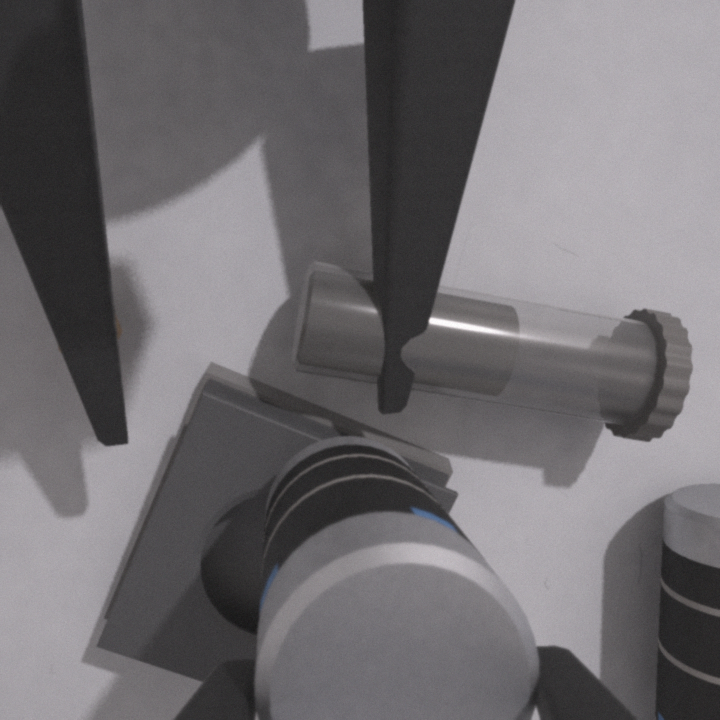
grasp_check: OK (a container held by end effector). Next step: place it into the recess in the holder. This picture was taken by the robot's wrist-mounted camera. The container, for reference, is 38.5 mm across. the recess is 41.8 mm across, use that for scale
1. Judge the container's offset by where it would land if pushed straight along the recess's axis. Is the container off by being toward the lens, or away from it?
Toward the lens, 18.5 mm.

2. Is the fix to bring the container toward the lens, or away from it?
Away from the lens, 18.5 mm.

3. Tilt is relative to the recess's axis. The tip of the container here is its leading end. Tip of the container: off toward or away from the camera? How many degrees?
Away, 8°

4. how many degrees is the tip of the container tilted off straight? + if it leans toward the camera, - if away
-8°

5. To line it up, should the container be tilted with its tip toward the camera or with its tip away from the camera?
Tilt it 8° with its tip toward the camera.

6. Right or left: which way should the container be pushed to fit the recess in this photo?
It should be pushed to the left.

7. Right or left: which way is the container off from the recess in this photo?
It's off to the right.
